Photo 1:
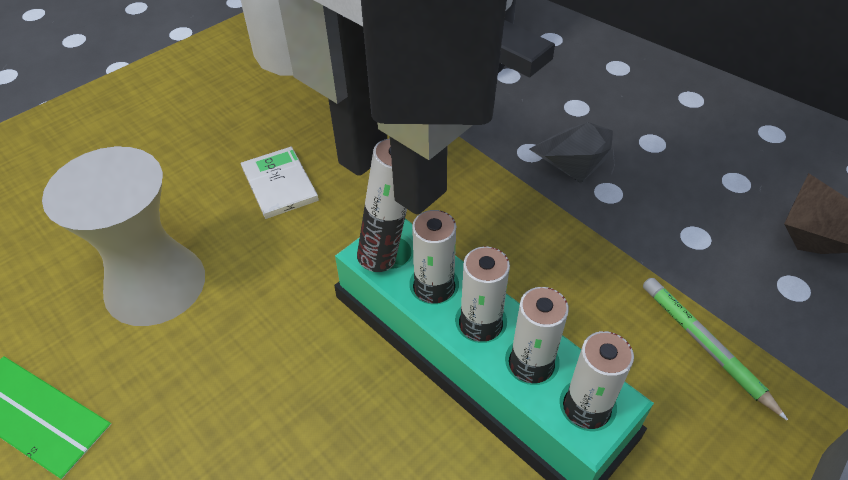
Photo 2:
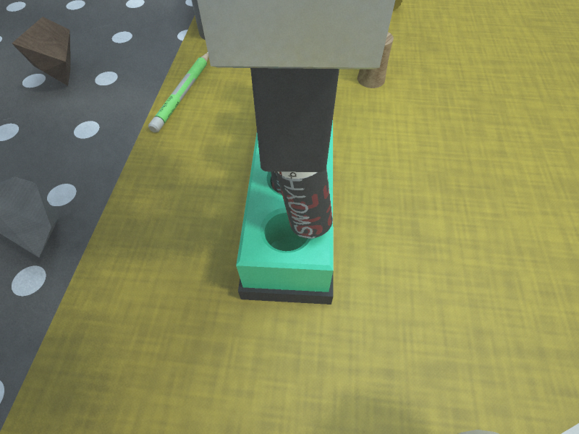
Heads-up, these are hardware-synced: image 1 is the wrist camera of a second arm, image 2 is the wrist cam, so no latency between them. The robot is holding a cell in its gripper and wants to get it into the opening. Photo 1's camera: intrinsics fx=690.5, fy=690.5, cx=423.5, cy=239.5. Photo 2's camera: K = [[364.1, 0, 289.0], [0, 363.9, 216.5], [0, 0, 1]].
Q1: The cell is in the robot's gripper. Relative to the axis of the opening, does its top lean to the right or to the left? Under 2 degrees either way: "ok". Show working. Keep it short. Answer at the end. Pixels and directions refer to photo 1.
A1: Leading end at (376, 257)
50 mm back along its center line: (391, 180)
If it were straight, that would be at (368, 182)
The difference has a component of 22.6 px to the right
At about 2.43 px/mm, that's 22.6 / 2.43 = 9.3 mm
Its top leans asin(9.3 / 50) = 11° that way, so its leading end points to the left
Final answer: Right
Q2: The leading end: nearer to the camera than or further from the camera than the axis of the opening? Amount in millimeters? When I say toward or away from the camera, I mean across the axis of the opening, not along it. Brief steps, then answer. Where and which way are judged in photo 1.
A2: Photo 1: leading end at (376, 257), opening at (390, 249)
Photo 2: leading end at (311, 221), opening at (286, 229)
Let g be the gap along the axis, d the offset away from photo 1's camera, and s the offset to the right in photo 1
s ≈ -7.2 mm
In photo 1 it looks -3.0 mm out along the axis: 0.63 g + 0.78 d + 0.01 s = -3.0
In photo 2 it looks 3.0 mm out along the axis: 0.51 g - 0.61 d + 0.61 s = 3.0
Solving: g = 5.1 mm, d = -7.9 mm
Final answer: Nearer, 7.9 mm
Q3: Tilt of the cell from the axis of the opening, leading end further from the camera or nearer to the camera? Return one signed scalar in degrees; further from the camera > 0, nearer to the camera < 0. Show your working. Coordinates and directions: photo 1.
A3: Leading end at (376, 257)
50 mm back along its center line: (391, 180)
If it were straight, that would be at (368, 182)
The difference has a component of 1.9 px further from the camera
At about 1.73 px/mm, that's 1.9 / 1.73 = 1.1 mm
Its top leans asin(1.1 / 50) = 1° that way, so its leading end points nearer to the camera
Final answer: -1
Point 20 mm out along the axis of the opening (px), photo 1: (388, 222)
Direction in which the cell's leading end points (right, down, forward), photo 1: [-0.17, 0.66, 0.73]
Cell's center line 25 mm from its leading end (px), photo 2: (303, 180)
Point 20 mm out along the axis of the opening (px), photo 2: (285, 203)
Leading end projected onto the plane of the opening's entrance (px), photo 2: (310, 227)
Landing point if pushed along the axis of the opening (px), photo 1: (376, 264)
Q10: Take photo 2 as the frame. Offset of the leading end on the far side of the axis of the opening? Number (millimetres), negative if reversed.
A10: 1.1
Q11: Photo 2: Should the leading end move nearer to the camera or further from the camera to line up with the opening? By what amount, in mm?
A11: Nearer, 1.1 mm
